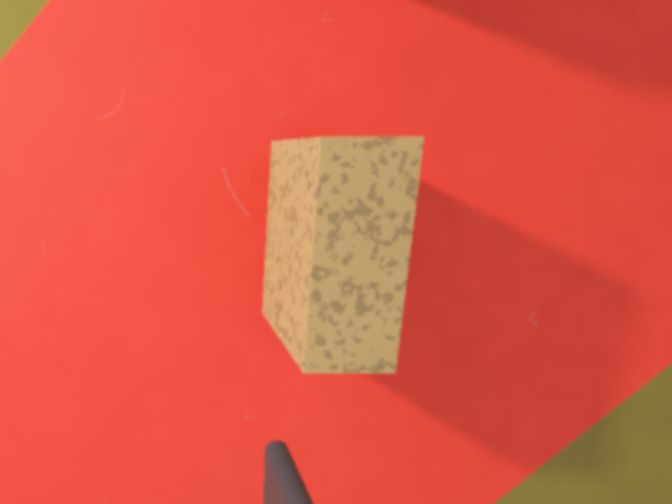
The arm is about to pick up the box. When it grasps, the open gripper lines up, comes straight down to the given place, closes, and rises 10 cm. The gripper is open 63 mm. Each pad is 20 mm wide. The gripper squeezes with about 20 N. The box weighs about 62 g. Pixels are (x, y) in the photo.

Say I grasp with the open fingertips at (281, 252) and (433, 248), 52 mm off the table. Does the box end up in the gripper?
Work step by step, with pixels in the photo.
Way in: clear.
The fingers overlap it by 27 mm from their tips.
Width at the pads: 35 mm
Once gripped, the pads press on it head-on.
Weight: about 62 g
Center of mass: (326, 243), 1 mm horizontally from the middle of where it's gripped
The pads can hold that.
Answer: Yes
